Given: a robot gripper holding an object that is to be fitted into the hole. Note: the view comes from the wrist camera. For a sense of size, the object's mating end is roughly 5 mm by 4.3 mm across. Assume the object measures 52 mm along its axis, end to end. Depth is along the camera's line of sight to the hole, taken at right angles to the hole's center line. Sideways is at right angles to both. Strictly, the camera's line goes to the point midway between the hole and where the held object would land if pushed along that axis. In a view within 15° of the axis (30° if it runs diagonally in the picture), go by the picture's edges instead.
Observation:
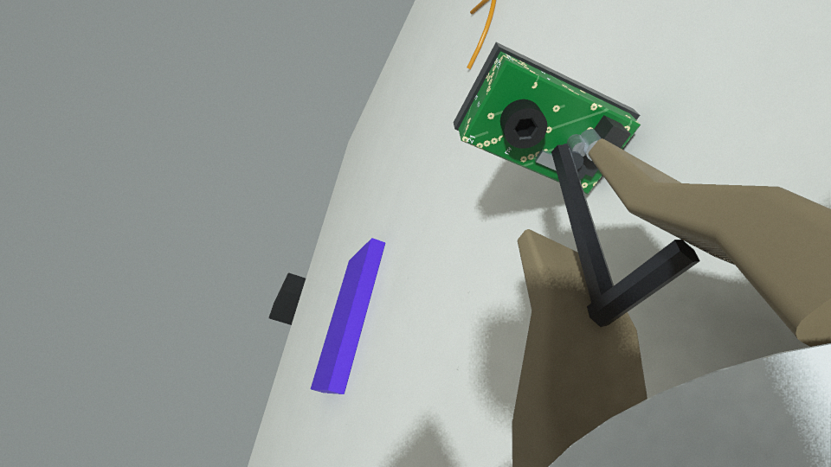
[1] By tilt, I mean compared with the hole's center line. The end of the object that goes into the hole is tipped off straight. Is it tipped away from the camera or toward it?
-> toward

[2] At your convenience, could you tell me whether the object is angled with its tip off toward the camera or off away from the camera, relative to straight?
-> Toward

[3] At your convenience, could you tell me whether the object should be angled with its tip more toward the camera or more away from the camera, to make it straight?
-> Away

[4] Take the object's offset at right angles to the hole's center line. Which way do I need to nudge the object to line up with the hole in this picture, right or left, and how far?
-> Left, 4.9 mm

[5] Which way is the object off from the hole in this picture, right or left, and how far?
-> Right, 4.9 mm

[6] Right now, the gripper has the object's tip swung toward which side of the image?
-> Right

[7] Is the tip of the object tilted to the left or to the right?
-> The tip is tilted to the right.

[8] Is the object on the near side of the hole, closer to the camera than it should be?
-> No

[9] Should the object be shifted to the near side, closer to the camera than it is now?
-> Yes
